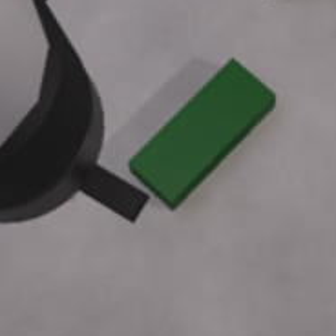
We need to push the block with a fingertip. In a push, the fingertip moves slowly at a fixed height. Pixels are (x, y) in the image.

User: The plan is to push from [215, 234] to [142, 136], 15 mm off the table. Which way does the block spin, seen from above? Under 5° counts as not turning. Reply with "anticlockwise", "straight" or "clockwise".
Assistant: clockwise
